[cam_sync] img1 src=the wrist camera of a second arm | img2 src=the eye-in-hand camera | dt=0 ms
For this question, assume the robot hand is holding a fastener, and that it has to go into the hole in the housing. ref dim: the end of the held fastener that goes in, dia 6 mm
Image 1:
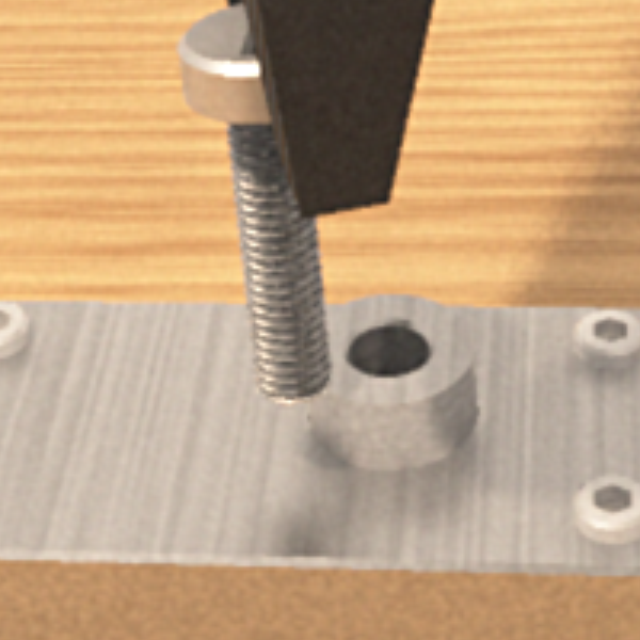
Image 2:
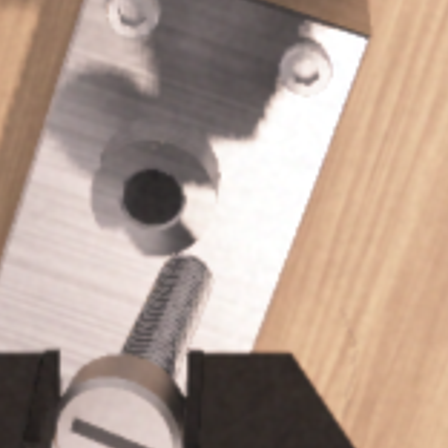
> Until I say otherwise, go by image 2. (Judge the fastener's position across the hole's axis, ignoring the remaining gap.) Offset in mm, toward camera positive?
-7 mm
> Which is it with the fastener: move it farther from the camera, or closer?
Move it closer to the camera, 7 mm.
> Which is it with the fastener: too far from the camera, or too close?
Too far from the camera, 7 mm.
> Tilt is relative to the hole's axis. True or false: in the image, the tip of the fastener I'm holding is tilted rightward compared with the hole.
True
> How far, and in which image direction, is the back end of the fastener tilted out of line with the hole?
7° to the left
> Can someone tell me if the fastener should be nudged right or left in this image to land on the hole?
It should be nudged left.
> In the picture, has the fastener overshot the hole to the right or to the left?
It has overshot to the right.
